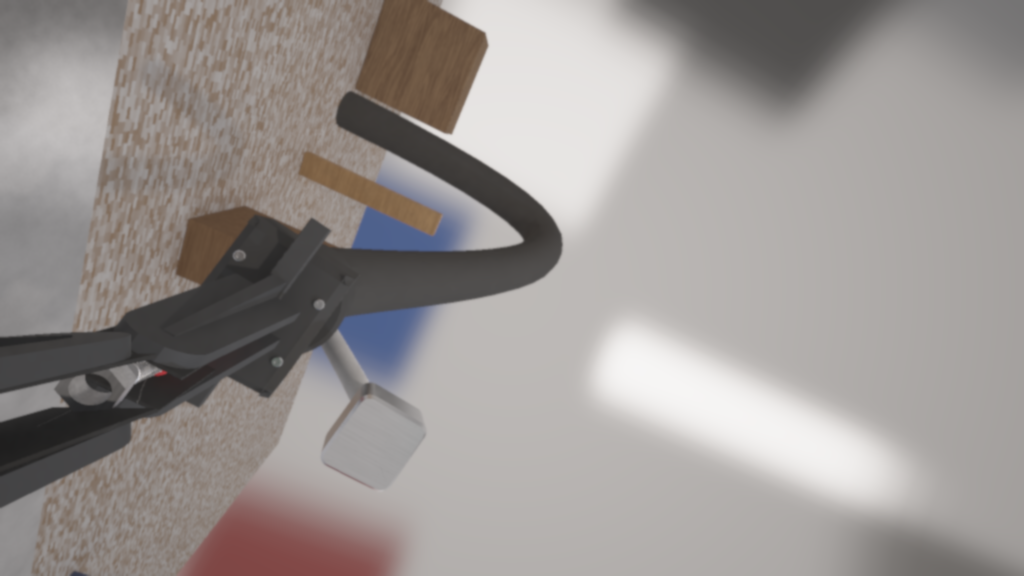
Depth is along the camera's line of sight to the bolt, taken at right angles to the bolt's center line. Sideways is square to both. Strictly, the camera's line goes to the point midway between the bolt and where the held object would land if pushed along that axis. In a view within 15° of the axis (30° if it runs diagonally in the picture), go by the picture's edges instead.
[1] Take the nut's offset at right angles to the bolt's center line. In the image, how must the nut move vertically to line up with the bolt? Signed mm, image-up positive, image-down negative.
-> -1 mm

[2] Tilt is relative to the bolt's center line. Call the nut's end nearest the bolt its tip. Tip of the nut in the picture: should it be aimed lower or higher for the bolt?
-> lower

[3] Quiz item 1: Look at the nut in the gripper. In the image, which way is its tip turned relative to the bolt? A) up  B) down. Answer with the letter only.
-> A

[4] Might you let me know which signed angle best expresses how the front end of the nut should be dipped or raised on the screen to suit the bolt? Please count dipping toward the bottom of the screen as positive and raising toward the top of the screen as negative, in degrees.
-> +11°

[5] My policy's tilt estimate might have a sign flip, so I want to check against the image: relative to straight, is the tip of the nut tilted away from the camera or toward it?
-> The tip is tilted toward the camera.

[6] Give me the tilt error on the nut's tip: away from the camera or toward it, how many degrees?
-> Toward the camera, 5°

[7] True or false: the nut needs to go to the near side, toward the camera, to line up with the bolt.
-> False

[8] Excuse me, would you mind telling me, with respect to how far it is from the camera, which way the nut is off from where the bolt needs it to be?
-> Too near the camera
